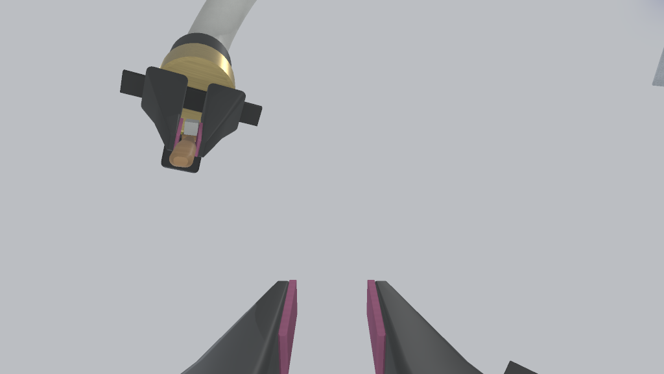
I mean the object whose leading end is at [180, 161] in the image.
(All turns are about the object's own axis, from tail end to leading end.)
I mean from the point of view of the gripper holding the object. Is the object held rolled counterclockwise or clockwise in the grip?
Clockwise

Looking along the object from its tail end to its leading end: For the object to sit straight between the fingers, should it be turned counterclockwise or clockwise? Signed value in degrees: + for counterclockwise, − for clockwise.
+7
